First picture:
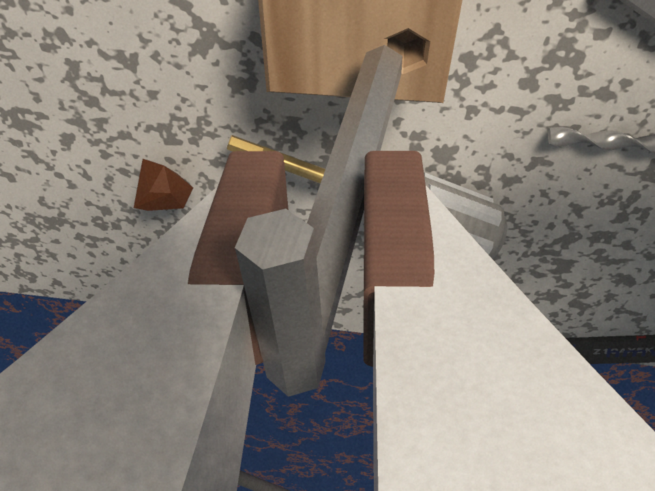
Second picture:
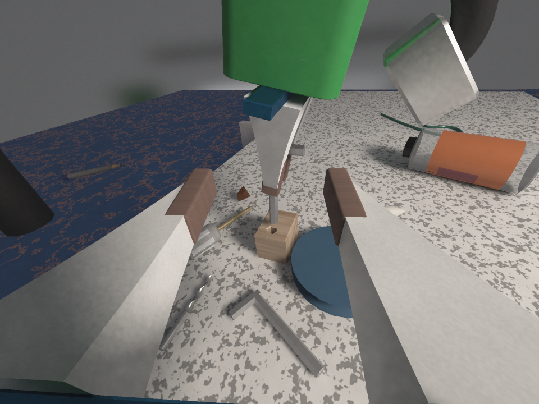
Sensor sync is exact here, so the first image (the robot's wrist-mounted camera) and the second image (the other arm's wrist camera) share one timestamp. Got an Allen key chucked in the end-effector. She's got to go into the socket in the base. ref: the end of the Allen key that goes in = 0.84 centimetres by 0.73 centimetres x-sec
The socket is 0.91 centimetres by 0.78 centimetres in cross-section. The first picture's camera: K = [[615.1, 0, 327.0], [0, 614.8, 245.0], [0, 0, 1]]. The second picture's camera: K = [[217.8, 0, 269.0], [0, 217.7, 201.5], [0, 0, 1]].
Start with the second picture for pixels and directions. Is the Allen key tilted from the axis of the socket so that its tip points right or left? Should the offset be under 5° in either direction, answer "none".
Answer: none
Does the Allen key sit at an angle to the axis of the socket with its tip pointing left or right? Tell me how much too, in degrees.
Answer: Left, 3.4°
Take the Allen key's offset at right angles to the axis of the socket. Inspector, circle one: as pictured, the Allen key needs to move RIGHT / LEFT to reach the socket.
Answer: Left
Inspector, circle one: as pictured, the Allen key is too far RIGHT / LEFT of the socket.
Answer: Right
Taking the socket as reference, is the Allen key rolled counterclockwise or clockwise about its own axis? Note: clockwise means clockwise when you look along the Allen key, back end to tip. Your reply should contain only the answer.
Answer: Counterclockwise
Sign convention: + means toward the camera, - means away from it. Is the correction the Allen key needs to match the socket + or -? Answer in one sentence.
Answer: The correction is +.
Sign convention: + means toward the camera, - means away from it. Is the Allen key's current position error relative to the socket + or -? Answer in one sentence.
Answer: The error is -.
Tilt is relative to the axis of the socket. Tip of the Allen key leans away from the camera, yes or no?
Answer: No
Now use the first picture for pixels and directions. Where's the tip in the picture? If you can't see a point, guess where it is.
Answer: (384, 61)
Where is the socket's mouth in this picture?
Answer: (405, 51)
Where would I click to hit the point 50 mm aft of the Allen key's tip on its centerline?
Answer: (325, 250)
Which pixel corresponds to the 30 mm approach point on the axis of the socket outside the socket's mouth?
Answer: (402, 149)
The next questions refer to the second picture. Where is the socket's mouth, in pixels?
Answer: (271, 229)
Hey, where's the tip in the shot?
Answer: (274, 222)
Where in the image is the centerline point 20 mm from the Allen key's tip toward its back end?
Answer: (273, 203)
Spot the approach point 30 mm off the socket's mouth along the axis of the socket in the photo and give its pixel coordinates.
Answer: (269, 203)
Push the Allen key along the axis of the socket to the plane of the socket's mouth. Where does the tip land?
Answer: (274, 227)
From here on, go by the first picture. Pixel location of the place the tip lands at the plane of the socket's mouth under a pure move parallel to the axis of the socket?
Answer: (385, 44)
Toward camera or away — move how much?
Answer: 1.6 mm away from the camera.
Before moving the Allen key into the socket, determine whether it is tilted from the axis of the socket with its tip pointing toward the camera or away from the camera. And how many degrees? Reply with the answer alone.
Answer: Away, 0.5°
